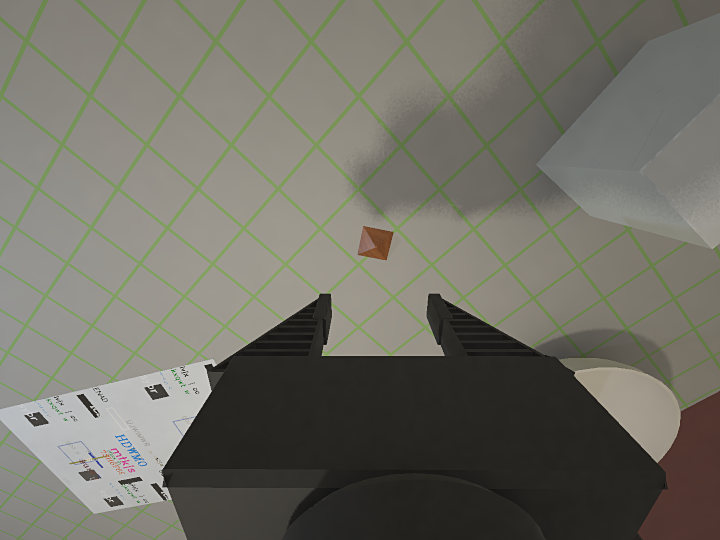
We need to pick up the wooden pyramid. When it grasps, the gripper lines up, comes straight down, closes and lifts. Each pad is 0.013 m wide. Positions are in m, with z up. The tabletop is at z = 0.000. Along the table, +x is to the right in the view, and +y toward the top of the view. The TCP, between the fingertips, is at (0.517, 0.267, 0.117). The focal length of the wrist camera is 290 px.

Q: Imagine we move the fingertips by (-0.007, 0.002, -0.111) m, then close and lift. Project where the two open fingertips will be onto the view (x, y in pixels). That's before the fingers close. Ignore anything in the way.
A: (336, 245) and (394, 245)

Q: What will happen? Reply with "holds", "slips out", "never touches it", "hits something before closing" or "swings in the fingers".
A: slips out

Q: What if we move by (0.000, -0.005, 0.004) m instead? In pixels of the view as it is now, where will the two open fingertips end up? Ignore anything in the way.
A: (331, 316) and (427, 316)

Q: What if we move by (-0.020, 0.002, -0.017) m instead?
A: (302, 288) and (389, 288)

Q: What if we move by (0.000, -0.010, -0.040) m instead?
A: (337, 290) and (413, 290)

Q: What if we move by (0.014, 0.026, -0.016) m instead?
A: (356, 253) and (448, 253)
